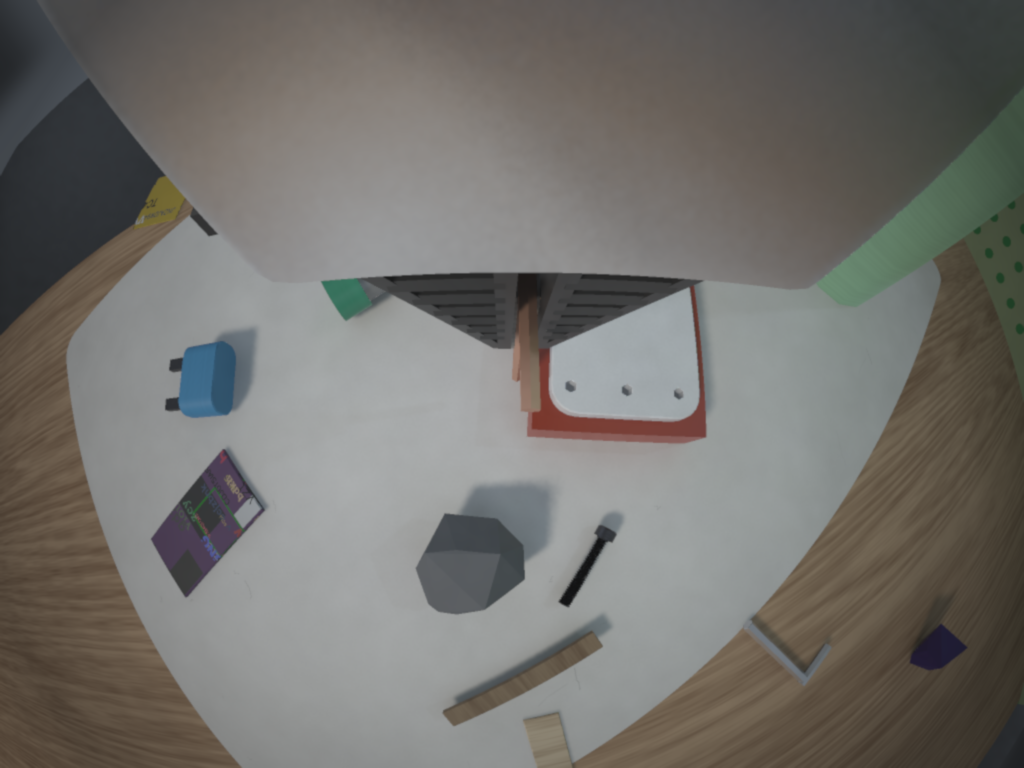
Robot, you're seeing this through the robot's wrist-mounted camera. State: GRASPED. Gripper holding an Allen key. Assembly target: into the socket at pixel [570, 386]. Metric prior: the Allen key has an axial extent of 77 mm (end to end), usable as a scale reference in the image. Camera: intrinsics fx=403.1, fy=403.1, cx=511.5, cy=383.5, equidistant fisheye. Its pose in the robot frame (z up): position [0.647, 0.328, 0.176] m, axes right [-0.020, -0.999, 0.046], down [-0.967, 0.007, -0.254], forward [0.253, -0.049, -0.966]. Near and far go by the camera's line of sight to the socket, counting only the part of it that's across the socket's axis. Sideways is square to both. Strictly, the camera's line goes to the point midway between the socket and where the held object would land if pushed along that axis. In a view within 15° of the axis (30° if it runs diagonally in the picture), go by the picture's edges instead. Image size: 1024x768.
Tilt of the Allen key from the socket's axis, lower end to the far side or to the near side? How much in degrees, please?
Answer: Far side, 1°

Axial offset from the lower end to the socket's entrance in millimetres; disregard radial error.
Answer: 1.6 mm

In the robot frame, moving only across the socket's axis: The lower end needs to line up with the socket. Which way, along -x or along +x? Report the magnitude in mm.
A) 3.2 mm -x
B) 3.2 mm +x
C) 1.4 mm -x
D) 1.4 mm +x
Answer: A

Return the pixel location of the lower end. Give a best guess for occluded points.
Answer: (516, 377)

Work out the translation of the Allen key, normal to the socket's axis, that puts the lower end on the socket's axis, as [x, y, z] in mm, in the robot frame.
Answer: [-3.2, -20.9, 0.0]

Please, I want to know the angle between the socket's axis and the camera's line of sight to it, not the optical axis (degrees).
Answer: 18°

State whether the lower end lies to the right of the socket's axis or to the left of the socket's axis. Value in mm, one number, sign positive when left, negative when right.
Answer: 20.1

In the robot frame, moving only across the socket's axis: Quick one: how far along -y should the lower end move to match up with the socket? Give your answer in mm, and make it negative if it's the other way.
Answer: 20.9

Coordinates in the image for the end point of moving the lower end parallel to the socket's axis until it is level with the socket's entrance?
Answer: (516, 378)

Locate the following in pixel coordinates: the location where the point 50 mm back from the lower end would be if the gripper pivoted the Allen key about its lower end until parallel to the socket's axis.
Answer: (527, 324)

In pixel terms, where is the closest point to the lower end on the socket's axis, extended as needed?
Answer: (571, 384)

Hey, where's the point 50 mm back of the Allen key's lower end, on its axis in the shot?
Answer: (521, 326)

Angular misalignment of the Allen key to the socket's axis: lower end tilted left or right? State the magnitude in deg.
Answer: Right, 1°

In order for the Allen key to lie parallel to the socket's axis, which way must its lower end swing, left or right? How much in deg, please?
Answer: Left, 1°

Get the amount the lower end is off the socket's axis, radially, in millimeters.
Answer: 21.1 mm
